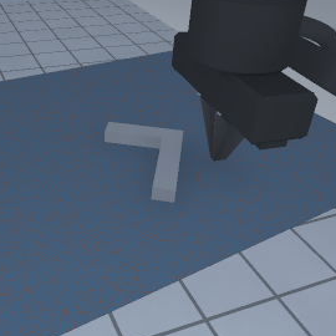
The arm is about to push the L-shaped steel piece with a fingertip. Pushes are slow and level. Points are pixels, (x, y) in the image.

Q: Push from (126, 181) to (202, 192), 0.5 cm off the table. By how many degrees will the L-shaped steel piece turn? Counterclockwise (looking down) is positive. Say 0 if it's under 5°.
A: 34
